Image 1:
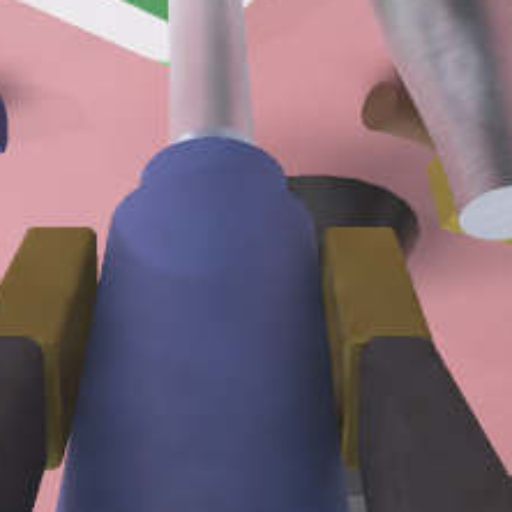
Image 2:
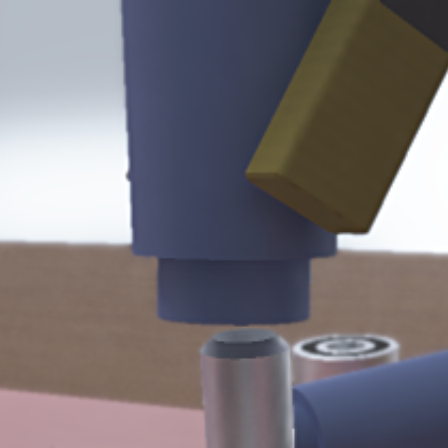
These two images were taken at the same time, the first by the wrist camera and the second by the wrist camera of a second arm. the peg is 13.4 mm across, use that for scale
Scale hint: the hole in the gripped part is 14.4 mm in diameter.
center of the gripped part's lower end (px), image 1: (213, 185)
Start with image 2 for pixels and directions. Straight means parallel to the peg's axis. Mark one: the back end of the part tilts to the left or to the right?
right
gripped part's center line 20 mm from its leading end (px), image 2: (234, 181)
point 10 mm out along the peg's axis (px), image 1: (216, 220)
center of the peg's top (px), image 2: (244, 335)
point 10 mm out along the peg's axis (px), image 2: (240, 268)
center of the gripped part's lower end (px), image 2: (233, 317)
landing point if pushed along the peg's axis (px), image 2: (234, 336)
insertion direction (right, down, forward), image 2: [0.07, 0.98, 0.21]
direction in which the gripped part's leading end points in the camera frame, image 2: [0.00, 0.99, 0.11]
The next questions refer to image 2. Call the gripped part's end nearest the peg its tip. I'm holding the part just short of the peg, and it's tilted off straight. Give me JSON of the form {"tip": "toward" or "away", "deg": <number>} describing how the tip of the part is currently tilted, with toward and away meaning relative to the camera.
{"tip": "toward", "deg": 6.0}
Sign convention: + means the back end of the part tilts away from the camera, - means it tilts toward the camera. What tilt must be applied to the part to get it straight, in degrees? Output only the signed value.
-6.0
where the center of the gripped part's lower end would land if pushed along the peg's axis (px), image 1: (213, 169)
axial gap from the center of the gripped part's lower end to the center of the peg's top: 2.8 mm
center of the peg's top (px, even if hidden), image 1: (213, 163)
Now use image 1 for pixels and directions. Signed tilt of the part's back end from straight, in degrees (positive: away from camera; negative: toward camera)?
-6.1°
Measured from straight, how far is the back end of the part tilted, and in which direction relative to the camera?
6.1°, toward the camera
